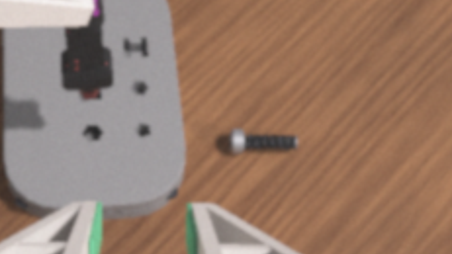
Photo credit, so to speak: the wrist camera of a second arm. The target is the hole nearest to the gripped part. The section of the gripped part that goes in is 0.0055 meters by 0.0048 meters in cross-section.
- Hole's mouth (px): (92, 133)
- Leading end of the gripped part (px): (89, 94)
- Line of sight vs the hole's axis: 30 deg
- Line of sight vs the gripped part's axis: 33 deg
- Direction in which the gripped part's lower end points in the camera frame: [0.00, 0.51, 0.86]
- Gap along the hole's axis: 0.0243 m
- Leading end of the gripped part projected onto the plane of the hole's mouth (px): (91, 136)

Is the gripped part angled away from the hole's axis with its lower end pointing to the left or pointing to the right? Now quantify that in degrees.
Right, 1 deg

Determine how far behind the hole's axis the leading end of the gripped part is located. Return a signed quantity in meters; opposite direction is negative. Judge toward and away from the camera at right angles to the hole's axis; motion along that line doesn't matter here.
-0.0013

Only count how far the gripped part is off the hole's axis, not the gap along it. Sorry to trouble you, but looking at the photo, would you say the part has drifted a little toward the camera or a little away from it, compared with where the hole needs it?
toward

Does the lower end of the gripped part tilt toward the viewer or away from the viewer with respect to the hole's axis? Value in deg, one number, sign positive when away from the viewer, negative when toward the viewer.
-1

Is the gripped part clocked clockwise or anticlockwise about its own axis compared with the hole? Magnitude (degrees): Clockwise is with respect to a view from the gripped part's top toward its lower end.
Hard to tell from this view: probably between 7 deg clockwise and 22 deg anticlockwise. A closer look or another angle would help.

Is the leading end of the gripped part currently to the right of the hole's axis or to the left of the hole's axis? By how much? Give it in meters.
Left, 0.0003 m
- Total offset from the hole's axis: 0.0014 m
